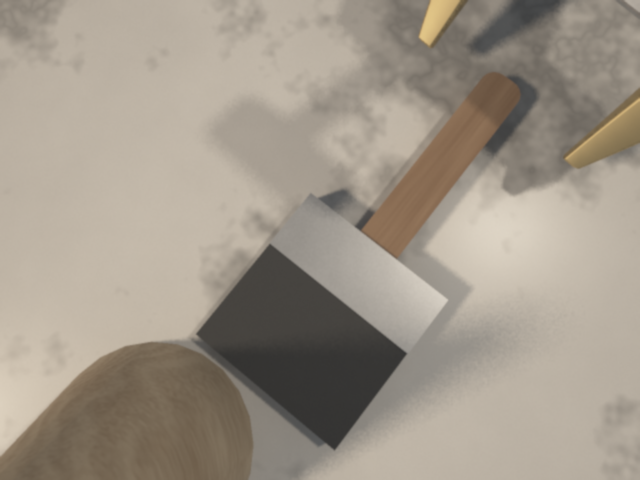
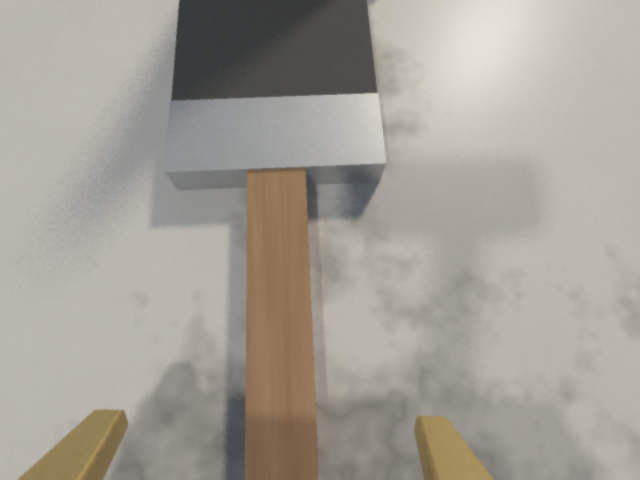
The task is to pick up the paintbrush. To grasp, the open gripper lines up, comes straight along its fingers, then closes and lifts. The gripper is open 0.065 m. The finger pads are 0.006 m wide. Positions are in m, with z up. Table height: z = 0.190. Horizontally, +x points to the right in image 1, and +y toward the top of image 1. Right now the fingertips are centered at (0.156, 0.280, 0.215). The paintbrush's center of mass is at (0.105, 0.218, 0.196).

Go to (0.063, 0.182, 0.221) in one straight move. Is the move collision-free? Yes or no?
Yes
